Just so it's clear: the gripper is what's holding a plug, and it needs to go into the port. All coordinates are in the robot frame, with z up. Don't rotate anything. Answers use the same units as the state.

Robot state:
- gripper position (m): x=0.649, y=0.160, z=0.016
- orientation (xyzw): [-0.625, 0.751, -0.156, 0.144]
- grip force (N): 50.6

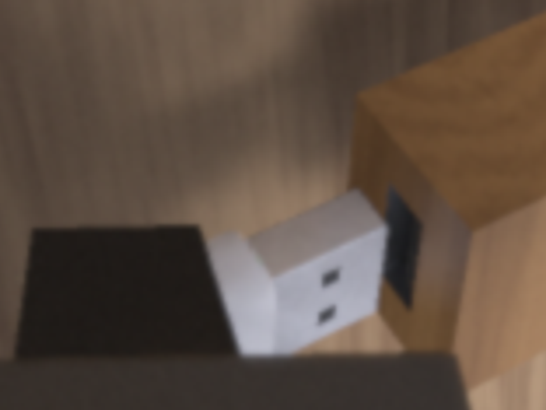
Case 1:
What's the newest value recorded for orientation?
[-0.625, 0.751, -0.156, 0.144]
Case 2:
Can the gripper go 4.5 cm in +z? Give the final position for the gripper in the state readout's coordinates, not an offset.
x=0.649, y=0.160, z=0.061
